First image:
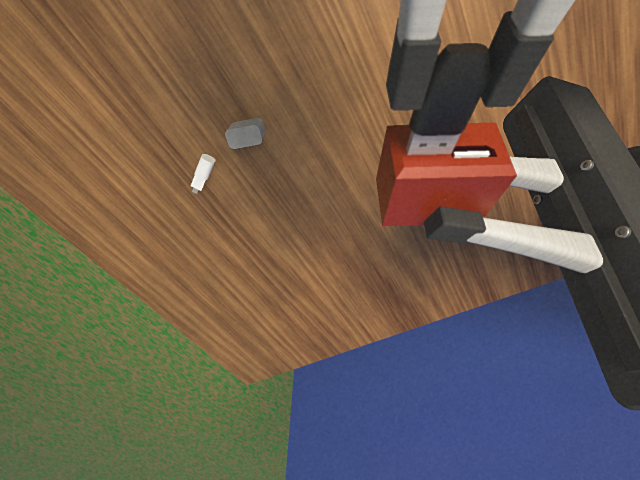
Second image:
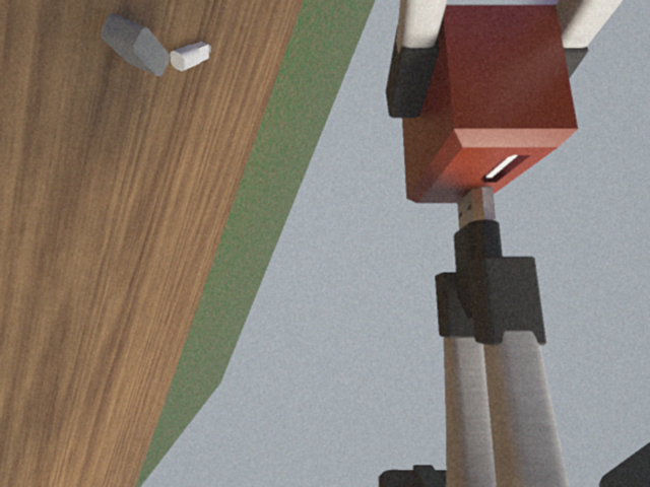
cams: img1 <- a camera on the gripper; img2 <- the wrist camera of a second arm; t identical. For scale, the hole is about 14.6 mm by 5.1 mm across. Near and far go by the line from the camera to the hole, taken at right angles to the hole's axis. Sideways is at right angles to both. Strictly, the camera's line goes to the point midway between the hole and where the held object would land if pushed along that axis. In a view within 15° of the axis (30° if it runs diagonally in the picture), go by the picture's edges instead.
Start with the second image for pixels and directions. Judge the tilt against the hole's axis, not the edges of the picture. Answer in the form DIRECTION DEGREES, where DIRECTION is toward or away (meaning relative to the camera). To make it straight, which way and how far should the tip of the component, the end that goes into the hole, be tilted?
toward 2

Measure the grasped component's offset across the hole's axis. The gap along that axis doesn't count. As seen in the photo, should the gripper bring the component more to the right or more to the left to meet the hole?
It should bring it more to the right.

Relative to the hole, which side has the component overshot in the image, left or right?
Left

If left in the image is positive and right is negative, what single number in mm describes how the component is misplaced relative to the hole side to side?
+7.1 mm

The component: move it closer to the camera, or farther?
Closer
